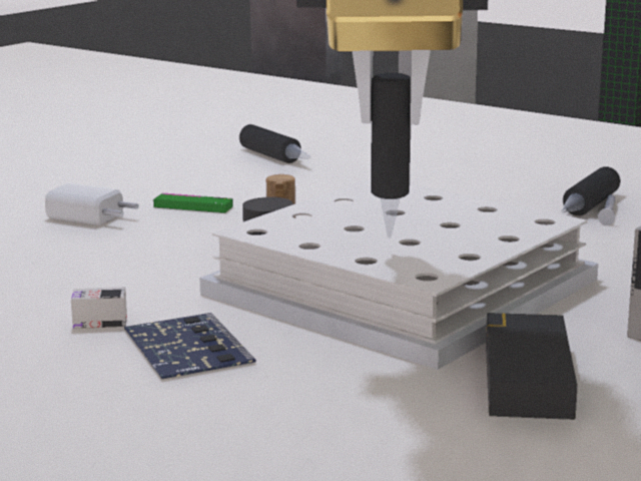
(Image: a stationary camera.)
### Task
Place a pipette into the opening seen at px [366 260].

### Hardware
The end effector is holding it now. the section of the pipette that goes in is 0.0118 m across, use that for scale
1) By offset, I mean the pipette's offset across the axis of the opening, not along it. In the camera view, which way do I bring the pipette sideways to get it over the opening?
To the left
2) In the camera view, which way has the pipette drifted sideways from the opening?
To the right
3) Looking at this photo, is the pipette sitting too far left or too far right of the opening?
It's sitting too far right.
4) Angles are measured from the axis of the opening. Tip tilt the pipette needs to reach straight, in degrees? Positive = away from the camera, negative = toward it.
-4°
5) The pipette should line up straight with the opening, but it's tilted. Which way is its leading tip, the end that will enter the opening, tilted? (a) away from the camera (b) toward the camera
a
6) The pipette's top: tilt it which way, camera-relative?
Away from the camera.
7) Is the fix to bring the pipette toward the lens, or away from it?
Toward the lens, 13.5 mm.
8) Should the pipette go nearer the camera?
Yes
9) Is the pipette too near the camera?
No
